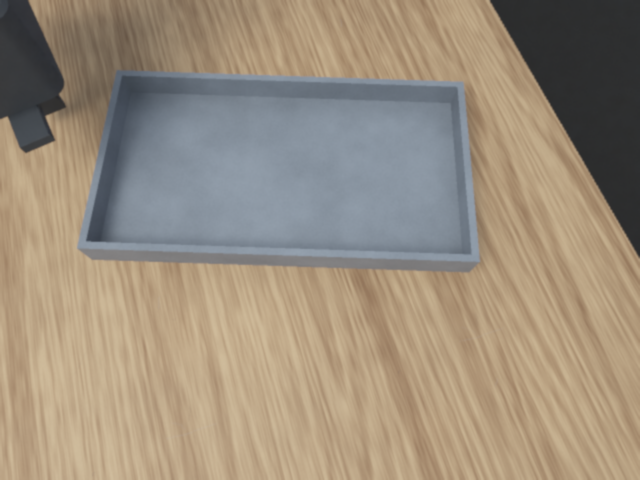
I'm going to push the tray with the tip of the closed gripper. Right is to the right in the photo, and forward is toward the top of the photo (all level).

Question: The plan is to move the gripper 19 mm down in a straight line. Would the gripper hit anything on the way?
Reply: Yes.
